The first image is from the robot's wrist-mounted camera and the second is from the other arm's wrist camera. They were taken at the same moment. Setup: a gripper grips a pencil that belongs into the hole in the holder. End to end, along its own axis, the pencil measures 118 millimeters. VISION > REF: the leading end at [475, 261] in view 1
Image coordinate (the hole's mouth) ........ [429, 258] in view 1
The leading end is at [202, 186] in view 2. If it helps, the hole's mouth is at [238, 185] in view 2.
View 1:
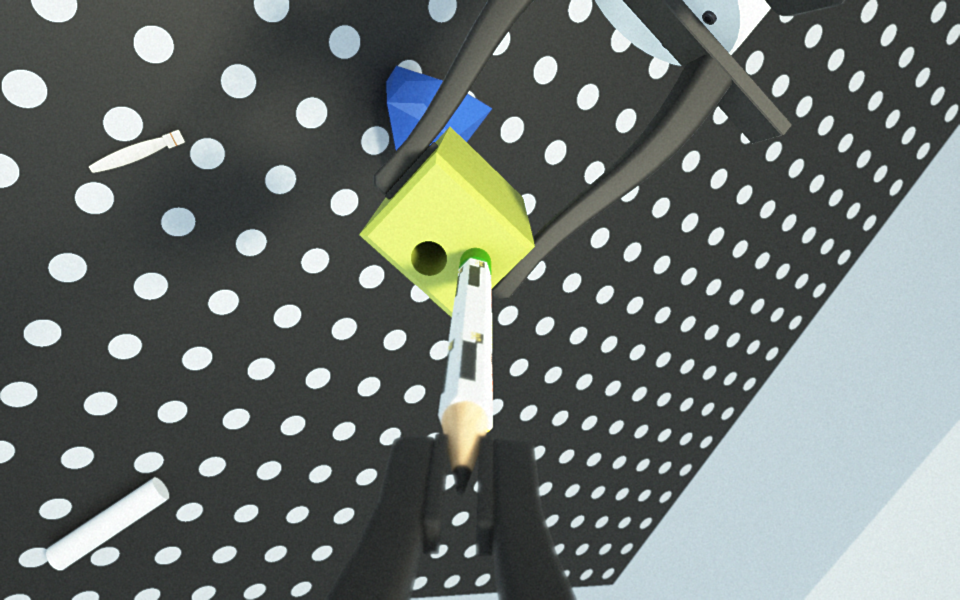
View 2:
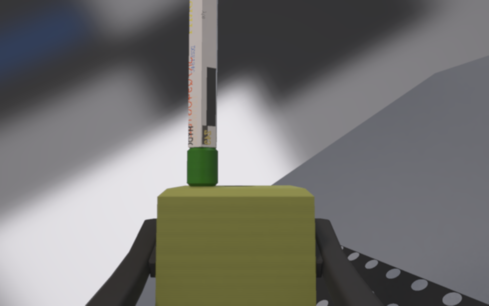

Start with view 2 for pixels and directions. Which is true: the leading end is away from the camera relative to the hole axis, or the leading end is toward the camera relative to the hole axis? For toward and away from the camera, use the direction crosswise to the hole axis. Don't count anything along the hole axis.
Toward
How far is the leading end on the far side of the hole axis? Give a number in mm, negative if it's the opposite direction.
-8.5
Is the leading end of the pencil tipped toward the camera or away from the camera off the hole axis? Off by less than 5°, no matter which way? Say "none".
none
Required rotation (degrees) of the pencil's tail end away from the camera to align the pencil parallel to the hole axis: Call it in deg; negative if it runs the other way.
0
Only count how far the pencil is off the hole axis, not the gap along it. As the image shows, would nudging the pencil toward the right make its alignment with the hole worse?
No
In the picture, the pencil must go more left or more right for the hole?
More right
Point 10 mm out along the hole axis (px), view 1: [426, 268]
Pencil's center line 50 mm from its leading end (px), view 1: [471, 321]
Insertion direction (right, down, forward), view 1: [0.02, -0.33, 0.95]
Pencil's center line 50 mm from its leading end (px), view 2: [203, 28]
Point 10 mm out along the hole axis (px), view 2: [238, 155]
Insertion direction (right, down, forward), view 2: [0.00, 1.00, -0.07]
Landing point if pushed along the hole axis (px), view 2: [202, 186]
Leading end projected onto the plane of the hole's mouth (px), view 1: [475, 261]
